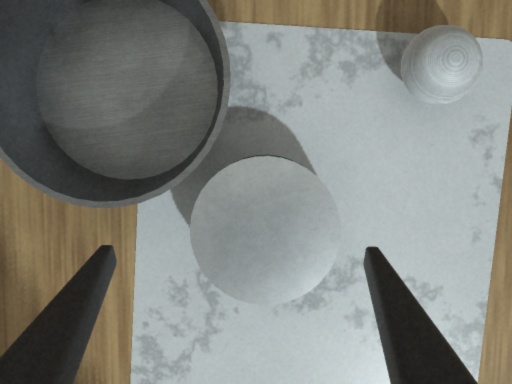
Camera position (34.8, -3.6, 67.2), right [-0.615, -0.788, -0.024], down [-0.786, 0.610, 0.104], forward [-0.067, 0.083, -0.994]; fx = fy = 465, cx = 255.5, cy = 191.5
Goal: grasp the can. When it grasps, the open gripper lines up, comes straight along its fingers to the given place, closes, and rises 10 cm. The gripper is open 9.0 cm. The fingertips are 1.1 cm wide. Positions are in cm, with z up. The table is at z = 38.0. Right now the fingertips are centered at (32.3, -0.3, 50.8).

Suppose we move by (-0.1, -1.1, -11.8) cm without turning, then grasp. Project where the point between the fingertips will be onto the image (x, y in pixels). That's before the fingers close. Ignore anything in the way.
(265, 199)

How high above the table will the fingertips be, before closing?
1.1 cm

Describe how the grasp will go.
It's held firmly, and lifts cleanly.
